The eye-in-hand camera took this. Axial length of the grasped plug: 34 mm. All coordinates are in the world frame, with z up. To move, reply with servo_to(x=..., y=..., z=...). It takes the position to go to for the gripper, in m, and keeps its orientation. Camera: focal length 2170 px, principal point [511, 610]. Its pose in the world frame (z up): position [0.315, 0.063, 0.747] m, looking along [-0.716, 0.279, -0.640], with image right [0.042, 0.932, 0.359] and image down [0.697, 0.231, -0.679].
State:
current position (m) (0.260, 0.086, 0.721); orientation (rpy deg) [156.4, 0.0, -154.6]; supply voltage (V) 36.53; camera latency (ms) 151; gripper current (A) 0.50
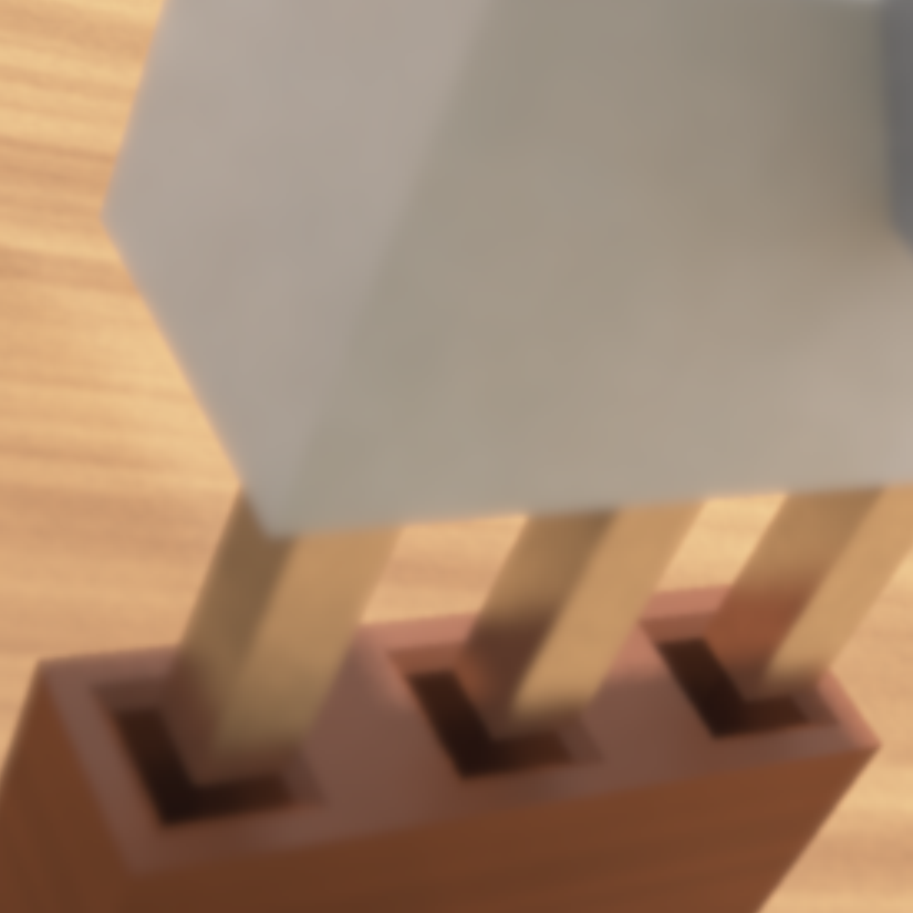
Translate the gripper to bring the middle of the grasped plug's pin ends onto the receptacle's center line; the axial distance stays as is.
servo_to(x=0.259, y=0.086, z=0.721)
